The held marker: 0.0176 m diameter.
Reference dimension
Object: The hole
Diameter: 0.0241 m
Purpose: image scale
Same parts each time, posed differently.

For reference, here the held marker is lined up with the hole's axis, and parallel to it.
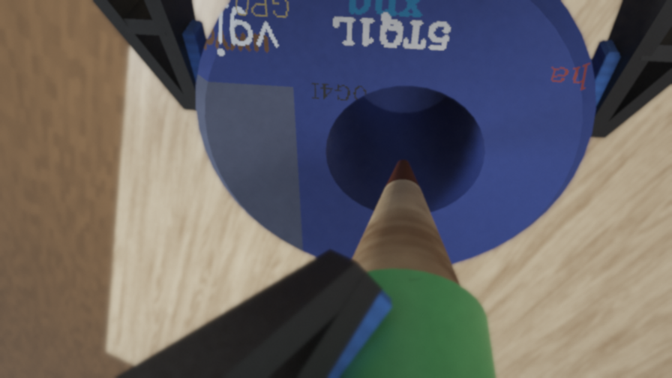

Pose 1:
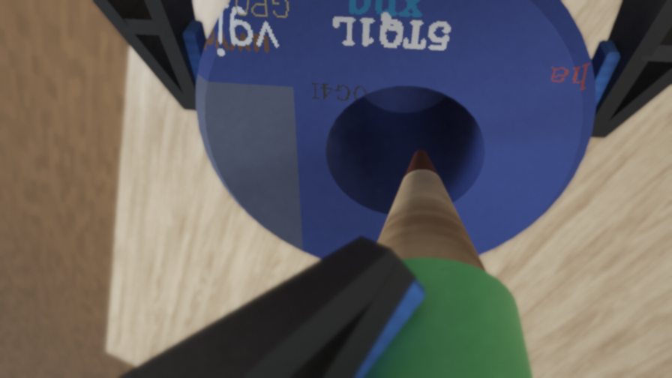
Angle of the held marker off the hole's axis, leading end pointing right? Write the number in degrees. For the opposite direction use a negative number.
0

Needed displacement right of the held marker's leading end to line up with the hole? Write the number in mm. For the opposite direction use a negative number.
-3

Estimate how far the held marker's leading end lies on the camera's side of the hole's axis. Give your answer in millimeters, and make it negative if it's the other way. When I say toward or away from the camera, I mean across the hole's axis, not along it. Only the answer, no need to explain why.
2

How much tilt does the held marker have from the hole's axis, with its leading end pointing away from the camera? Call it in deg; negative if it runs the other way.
0
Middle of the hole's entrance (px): x=403, y=157

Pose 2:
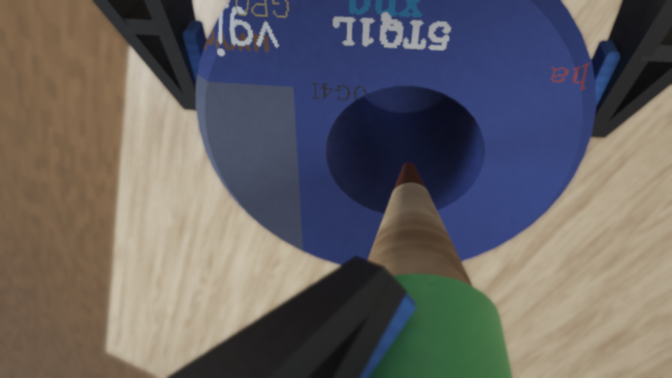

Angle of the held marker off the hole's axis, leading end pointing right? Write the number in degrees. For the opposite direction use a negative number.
-2

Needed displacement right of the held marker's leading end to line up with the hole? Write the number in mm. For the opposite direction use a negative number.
-1

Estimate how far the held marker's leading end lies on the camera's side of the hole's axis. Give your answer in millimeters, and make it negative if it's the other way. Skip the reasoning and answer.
-2

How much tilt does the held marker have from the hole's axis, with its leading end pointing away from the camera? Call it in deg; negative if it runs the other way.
-1
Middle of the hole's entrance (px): x=403, y=157

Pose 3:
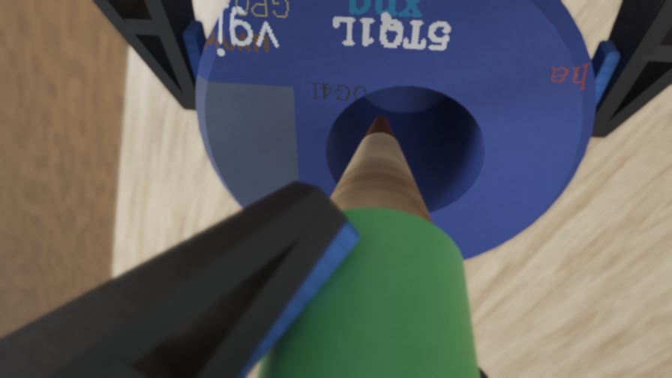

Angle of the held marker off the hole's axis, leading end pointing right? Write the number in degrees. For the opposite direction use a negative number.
-1

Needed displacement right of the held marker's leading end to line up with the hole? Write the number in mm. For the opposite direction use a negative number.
4

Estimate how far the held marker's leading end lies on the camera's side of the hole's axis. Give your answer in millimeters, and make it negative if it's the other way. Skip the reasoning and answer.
6

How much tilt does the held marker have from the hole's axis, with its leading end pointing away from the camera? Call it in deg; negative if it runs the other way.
-1
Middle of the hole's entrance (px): x=403, y=157

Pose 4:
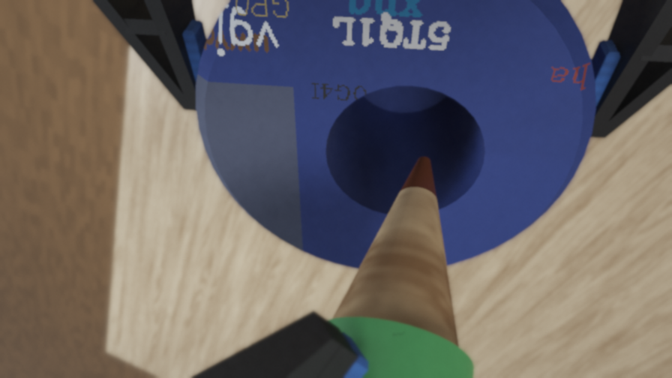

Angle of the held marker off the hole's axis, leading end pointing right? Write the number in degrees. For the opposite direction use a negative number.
8

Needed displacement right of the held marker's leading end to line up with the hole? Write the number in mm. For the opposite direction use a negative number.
-3

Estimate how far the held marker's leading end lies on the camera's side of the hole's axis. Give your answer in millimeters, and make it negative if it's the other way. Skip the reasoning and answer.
2

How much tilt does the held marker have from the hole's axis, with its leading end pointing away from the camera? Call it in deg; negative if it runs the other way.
-12
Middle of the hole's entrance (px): x=403, y=157

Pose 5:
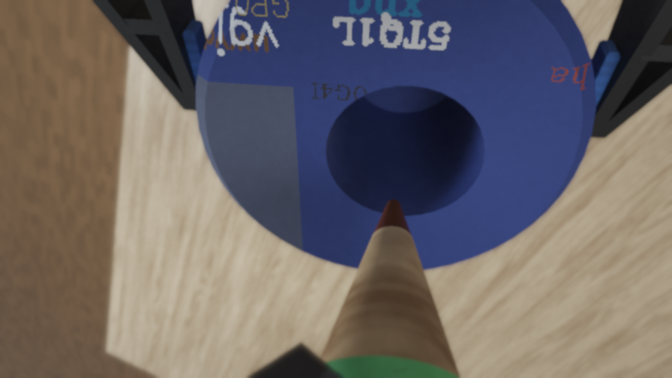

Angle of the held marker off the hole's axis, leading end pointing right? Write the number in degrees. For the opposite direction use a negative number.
0

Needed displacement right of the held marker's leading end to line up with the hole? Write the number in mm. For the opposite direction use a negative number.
1

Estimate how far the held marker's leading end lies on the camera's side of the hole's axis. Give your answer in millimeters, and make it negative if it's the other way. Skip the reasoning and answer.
-1

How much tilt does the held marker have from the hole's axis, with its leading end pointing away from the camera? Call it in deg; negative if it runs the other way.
0
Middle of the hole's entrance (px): x=403, y=157

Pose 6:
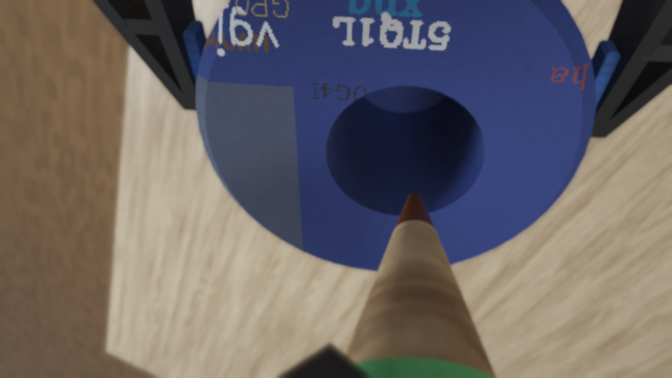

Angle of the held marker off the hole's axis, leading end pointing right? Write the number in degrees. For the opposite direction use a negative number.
0

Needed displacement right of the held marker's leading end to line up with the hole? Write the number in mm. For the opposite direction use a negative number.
-2

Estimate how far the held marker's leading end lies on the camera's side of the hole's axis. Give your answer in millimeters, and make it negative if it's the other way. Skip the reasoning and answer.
2

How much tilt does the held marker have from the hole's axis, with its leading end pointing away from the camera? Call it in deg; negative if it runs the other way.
0
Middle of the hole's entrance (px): x=403, y=157

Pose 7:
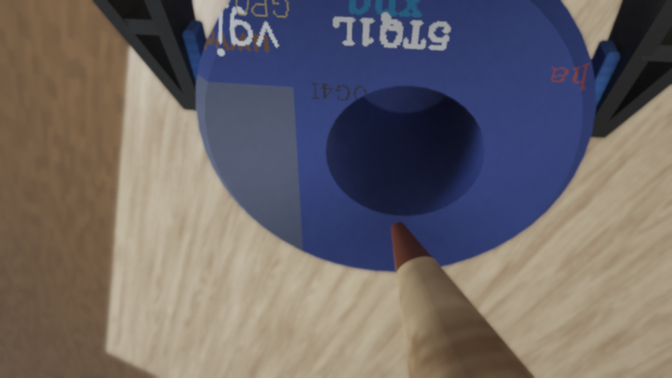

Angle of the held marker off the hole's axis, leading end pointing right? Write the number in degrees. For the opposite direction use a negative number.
-21

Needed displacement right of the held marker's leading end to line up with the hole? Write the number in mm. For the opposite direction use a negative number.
1

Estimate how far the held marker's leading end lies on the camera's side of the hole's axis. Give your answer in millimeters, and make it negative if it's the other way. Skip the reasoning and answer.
-2

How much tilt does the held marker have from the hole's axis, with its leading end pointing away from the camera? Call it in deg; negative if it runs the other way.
-9
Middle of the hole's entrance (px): x=403, y=157
